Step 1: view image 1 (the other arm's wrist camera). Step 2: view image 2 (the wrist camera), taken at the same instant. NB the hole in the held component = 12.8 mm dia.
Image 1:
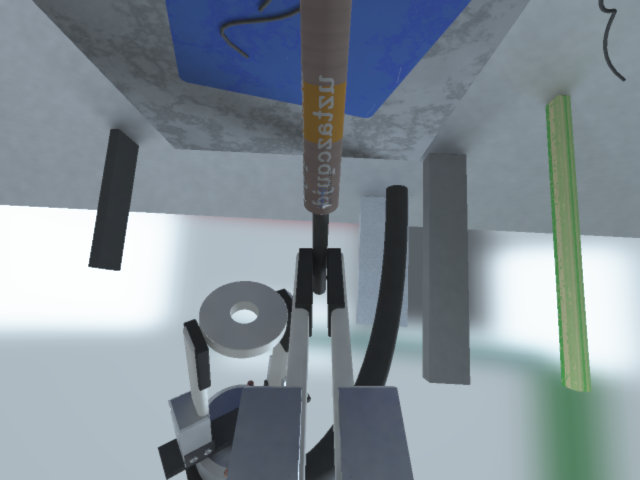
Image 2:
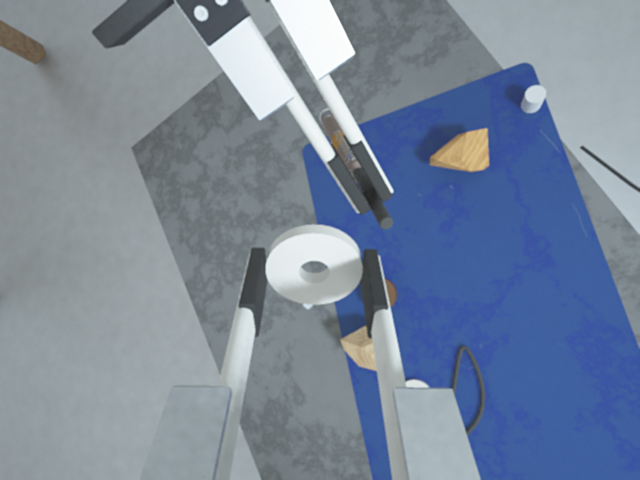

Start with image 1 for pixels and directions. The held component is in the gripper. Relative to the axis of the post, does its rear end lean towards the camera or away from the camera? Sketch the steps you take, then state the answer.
Leading end at (244, 312)
10 mm back along its center line: (243, 325)
If it were straight, that would be at (247, 324)
The difference has a component of 1.0 px towards the camera
At about 1.79 px/mm, that's 1.0 / 1.79 = 0.6 mm
Its rear end leans asin(0.6 / 10) = 3° that way, so its leading end points away from the camera
=> Towards

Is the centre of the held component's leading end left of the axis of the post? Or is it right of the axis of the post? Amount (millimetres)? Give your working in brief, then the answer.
Leading end at (244, 312), post at (319, 290)
Gap along the axis ≈ 7.1 mm
Pushed straight on, it lands at (242, 302)
Its miss has a component of 77.4 px left
Scale that way ≈ 2.23 px/mm
Offset = 77.4 / 2.23 = 34.7 mm
=> 34.7 mm left

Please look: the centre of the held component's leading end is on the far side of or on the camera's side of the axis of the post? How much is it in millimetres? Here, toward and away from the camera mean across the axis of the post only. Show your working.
Image 1: leading end at (244, 312), post at (319, 290)
Image 2: leading end at (314, 262), post at (386, 224)
Let g be the gap along the axis, d the offset away from image 1's camera, and s the offset to the right in image 1
s ≈ -34.8 mm
In image 1 it looks 10.8 mm out along the axis: 0.62 g - 0.77 d - 0.13 s = 10.8
In image 2 it looks -0.3 mm out along the axis: 0.65 g + 0.75 d + 0.09 s = -0.3
Solving: g = 7.1 mm, d = -2.4 mm
=> 2.4 mm to the camera's side

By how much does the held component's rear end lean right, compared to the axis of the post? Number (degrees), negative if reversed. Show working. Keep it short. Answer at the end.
Leading end at (244, 312)
10 mm back along its center line: (243, 325)
If it were straight, that would be at (247, 324)
The difference has a component of 3.3 px left
At about 2.14 px/mm, that's 3.3 / 2.14 = 1.5 mm
Its rear end leans asin(1.5 / 10) = 9° that way, so its leading end points right
=> -9
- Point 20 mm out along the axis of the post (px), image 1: (318, 315)
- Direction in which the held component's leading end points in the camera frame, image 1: [0.16, -0.77, -0.62]
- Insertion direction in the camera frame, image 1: [0.02, -0.72, -0.69]
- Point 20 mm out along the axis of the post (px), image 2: (402, 253)
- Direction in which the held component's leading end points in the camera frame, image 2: [0.00, -0.62, 0.79]
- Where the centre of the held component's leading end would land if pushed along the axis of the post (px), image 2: (311, 251)
